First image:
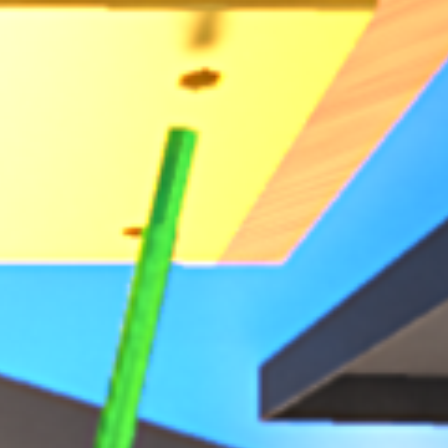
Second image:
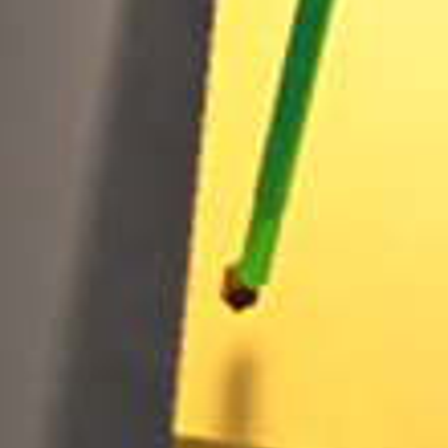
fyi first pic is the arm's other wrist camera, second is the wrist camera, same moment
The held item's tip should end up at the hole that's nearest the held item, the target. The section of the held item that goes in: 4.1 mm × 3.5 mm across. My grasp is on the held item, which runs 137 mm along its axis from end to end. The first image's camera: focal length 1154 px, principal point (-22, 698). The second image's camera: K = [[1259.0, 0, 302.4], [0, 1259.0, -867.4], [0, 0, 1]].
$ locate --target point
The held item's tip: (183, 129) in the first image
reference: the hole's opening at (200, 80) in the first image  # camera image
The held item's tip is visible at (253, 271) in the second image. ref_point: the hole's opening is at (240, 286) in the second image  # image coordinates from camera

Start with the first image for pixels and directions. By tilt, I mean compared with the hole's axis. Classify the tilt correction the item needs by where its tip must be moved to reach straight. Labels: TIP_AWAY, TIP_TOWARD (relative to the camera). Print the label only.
TIP_AWAY
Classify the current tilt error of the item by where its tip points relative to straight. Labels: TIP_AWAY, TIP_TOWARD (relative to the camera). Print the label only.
TIP_TOWARD
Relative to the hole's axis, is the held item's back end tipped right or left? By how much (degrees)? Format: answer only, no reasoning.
13° left
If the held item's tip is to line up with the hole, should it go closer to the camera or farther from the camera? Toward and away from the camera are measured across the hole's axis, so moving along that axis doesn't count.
Farther
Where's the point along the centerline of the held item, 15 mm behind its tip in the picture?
(150, 276)
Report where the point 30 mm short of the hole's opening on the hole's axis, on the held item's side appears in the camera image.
(198, 365)
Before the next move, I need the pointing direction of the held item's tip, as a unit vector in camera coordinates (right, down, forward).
[0.20, -0.96, -0.22]
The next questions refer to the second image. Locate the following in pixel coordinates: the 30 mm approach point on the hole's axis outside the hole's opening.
(225, 114)
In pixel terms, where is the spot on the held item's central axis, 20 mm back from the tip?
(286, 127)
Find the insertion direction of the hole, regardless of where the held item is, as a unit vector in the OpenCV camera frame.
[0.03, 0.93, 0.36]
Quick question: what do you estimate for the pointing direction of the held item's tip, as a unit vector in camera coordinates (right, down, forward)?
[-0.19, 0.96, 0.20]
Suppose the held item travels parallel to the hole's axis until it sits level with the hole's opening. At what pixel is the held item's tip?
(255, 302)
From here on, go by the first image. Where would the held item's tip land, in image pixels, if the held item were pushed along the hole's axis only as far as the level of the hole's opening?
(184, 74)
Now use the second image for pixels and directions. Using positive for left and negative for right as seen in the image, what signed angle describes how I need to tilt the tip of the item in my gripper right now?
-14°
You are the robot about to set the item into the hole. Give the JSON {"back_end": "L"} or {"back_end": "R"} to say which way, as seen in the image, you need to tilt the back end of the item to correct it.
{"back_end": "L"}
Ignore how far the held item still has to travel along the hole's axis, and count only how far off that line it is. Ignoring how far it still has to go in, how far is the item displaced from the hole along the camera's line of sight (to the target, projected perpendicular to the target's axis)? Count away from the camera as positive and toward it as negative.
-2 mm
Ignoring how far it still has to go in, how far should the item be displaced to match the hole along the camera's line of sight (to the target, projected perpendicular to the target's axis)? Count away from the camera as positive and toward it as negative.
+2 mm
